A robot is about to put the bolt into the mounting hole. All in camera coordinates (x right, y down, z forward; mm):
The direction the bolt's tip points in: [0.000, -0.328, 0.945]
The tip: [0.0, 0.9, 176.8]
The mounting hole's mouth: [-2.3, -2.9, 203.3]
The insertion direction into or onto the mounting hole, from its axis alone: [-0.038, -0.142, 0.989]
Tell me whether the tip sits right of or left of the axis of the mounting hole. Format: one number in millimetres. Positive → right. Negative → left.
1.3
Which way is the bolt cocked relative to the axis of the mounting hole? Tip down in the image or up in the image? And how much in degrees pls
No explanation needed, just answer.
11 deg up
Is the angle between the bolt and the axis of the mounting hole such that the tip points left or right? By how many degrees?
2 deg right
